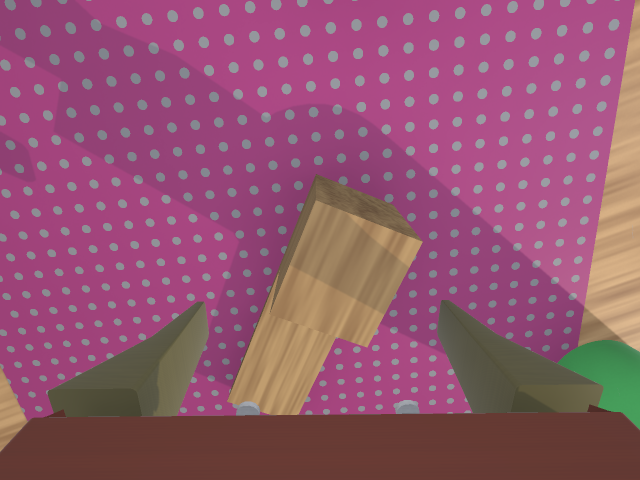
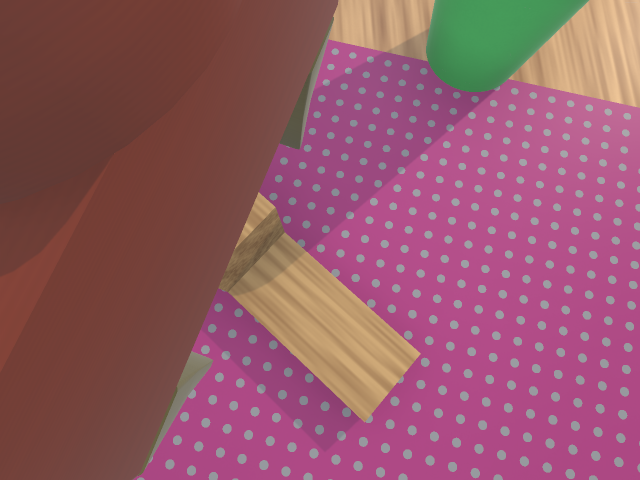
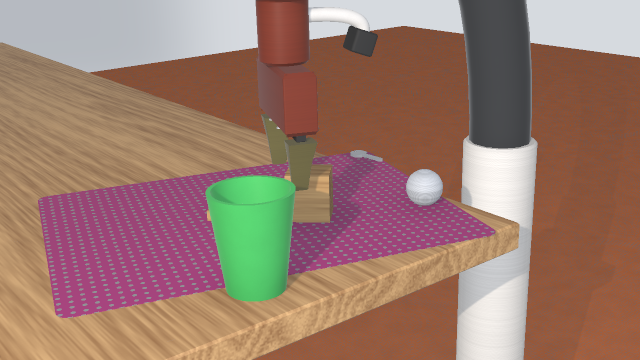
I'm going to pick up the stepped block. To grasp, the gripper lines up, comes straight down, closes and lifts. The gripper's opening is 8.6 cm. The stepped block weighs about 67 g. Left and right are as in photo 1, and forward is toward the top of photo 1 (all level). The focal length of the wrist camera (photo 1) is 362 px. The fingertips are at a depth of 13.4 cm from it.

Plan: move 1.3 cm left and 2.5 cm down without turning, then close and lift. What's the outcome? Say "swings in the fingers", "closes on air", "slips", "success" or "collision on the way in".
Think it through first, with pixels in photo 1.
Open fingertips: (193, 286) and (390, 284)
Their height above the table: 1.7 cm
Way in: clear.
The fingers overlap it by 3.2 cm from their tips.
Width at the pads: 4.0 cm
Once gripped, the pads press on it about 10° from head-on.
Weight: about 67 g
Center of mass: (322, 283), 0.4 cm horizontally from the middle of where it's gripped
The pads can hold that.
Answer: success
